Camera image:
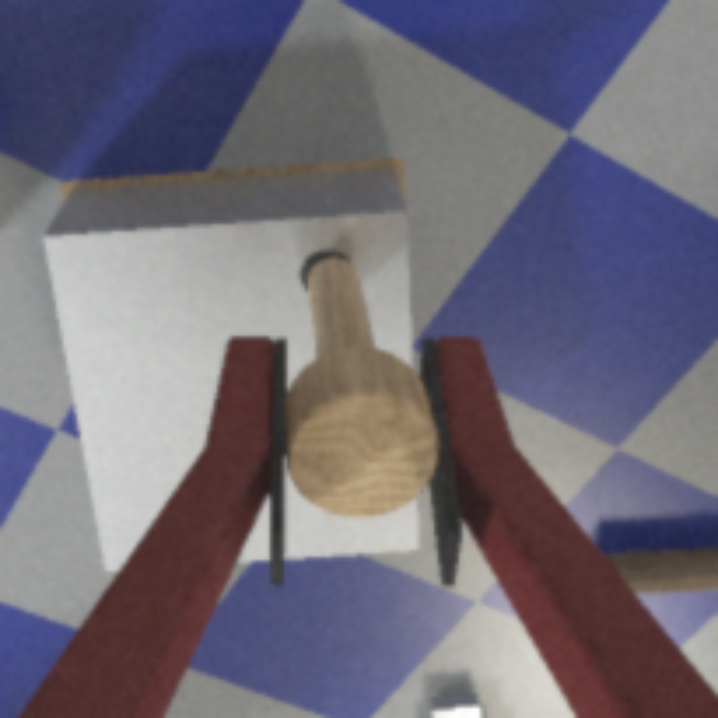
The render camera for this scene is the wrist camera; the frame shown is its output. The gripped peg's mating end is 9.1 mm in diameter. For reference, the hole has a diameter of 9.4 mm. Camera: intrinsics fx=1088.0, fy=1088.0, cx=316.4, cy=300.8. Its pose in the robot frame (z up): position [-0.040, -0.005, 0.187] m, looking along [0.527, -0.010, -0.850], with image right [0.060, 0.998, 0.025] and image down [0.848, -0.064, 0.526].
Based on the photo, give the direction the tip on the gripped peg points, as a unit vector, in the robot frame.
[0.09, -0.04, -1.00]
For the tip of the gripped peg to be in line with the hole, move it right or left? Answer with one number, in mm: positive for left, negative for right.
1.1
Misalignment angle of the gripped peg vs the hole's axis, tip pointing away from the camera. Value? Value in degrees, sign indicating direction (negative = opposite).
-2
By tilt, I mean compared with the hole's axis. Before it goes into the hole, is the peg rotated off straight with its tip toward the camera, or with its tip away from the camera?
It's rotated with its tip toward the camera.
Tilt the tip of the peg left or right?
Right
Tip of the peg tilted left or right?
Left
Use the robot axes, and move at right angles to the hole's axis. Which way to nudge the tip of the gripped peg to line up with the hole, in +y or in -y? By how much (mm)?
-y, 1.1 mm
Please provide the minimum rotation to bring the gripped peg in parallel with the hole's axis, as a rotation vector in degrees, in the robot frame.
[2, -2, 0]
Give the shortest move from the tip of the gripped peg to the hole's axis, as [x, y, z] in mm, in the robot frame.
[-0.3, -1.1, 0.0]
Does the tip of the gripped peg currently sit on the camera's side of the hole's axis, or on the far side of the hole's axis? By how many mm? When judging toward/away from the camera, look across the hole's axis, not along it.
Far side, 0.4 mm
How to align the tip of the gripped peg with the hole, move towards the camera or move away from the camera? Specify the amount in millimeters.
Towards, 0.4 mm
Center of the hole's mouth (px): (327, 274)
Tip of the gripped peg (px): (334, 282)
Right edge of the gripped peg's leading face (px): (360, 280)
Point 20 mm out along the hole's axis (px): (330, 325)
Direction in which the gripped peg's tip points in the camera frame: [-0.06, -0.44, 0.89]
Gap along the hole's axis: 2.6 mm
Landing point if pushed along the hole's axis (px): (333, 276)
